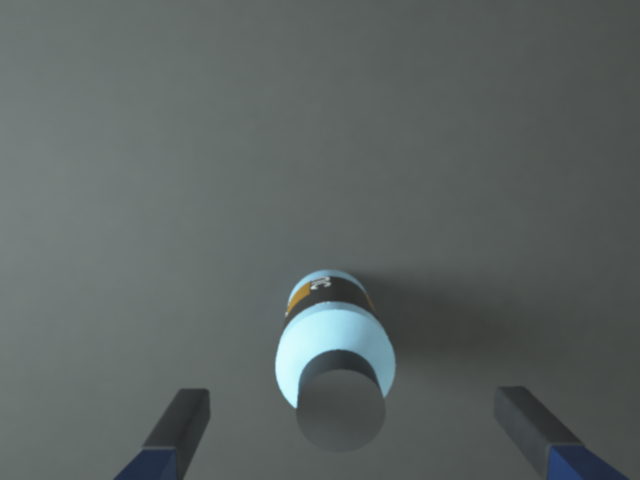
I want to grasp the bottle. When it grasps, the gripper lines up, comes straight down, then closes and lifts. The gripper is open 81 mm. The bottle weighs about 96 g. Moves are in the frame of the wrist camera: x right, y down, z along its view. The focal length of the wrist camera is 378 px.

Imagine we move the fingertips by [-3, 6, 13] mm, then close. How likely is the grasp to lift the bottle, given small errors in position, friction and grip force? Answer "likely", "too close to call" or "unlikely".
likely

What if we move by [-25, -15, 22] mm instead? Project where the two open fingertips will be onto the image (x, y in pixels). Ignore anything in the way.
[157, 331] and [393, 330]

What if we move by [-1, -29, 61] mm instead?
[248, 279] and [429, 278]

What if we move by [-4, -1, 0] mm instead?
[197, 402] and [480, 399]
